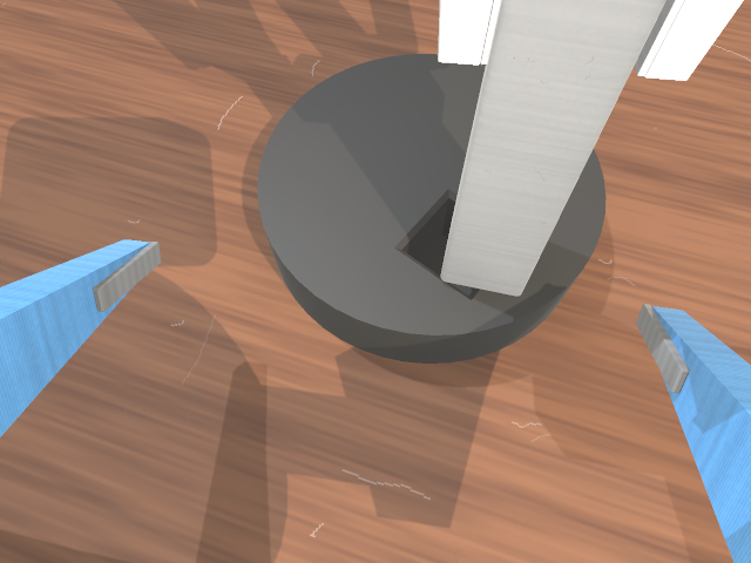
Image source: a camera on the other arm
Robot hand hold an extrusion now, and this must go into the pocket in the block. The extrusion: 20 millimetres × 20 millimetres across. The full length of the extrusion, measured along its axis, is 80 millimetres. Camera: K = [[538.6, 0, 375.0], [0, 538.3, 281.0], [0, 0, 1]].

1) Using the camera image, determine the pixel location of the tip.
(485, 255)

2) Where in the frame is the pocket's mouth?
(459, 241)

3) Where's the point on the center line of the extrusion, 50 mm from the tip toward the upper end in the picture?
(539, 93)

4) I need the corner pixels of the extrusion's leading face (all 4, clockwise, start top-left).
(452, 217), (528, 232), (521, 297), (439, 280)

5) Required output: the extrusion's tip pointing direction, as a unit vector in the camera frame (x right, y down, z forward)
[-0.01, 0.52, 0.86]

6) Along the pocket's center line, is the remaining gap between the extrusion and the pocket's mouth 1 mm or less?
yes

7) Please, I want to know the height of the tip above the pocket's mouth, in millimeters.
0.9 mm

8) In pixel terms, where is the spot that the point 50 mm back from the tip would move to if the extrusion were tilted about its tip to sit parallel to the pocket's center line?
(536, 108)

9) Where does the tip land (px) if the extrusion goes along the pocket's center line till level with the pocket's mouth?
(484, 257)

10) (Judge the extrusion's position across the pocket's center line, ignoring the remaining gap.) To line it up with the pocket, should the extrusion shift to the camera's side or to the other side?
the other side

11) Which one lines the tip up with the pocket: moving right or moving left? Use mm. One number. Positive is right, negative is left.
-7.3

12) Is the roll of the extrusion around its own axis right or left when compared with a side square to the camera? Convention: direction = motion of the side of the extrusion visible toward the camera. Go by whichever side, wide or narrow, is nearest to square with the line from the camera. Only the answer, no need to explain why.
right

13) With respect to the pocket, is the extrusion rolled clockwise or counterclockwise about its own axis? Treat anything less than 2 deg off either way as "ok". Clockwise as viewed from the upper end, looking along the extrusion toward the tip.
counterclockwise

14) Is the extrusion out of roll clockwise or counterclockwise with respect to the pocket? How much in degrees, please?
counterclockwise, 25.9 deg

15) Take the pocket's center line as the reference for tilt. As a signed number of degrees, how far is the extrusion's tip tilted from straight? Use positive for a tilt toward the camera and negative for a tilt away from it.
+4.4°

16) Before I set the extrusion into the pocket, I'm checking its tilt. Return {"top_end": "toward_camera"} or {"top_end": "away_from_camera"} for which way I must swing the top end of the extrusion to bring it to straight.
{"top_end": "toward_camera"}
